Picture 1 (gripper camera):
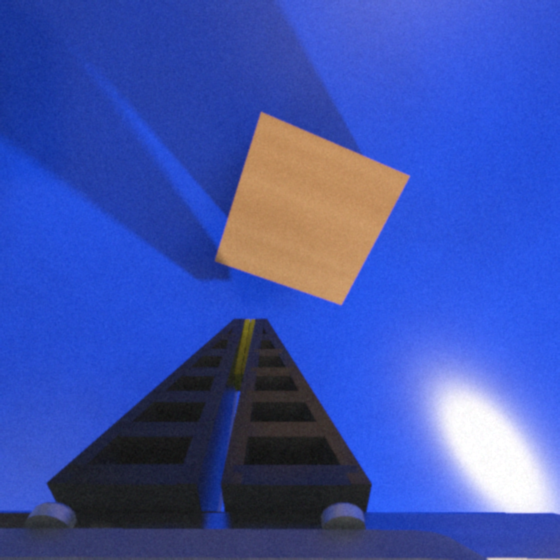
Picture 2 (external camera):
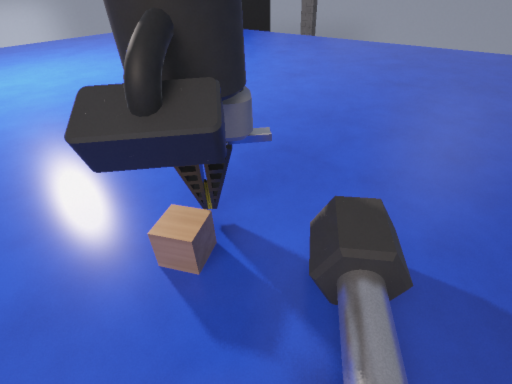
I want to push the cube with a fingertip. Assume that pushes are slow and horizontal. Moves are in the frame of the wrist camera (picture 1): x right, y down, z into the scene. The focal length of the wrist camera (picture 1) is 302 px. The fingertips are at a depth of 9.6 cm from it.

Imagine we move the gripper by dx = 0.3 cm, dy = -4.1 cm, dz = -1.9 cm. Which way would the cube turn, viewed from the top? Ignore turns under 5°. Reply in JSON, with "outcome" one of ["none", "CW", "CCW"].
{"outcome": "CW"}

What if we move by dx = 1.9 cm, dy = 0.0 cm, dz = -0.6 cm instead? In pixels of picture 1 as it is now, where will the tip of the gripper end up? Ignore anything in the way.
[313, 329]

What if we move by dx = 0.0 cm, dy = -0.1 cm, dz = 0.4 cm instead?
[251, 322]
